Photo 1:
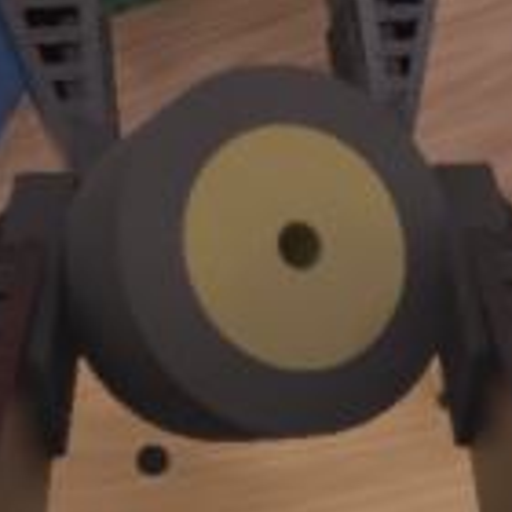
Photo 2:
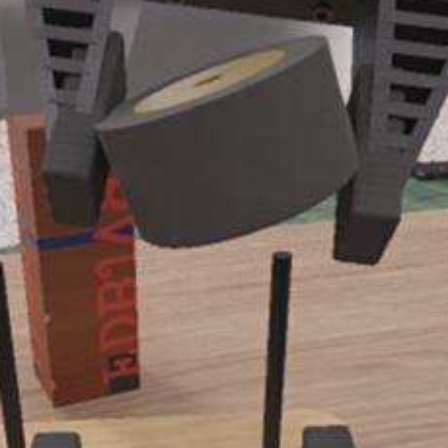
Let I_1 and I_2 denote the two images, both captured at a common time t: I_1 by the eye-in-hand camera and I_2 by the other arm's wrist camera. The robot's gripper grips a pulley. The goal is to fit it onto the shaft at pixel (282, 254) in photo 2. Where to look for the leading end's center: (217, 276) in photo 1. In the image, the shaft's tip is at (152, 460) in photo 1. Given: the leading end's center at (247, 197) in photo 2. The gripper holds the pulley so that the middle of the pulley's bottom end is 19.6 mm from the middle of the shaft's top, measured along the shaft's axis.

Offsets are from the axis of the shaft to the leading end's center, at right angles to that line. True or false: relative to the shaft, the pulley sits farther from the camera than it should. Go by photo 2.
False
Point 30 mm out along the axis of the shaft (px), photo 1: (157, 458)
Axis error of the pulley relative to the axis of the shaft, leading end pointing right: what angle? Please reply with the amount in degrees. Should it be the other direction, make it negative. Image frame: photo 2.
+20
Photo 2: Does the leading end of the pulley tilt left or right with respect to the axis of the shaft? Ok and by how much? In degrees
Right, 20°
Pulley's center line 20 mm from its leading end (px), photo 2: (209, 86)
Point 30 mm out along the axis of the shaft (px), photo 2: (290, 111)
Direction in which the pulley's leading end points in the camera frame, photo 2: [0.34, 0.85, 0.41]
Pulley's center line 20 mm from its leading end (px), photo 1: (295, 247)
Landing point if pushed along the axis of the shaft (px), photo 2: (244, 297)
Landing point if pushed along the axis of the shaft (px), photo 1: (206, 300)
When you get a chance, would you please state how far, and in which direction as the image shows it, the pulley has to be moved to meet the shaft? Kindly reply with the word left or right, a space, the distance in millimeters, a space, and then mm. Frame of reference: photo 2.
right 7.2 mm
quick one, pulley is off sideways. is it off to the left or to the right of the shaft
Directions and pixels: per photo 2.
to the left
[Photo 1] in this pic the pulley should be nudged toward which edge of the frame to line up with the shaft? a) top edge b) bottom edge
b
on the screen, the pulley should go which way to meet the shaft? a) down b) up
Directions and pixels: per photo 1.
a
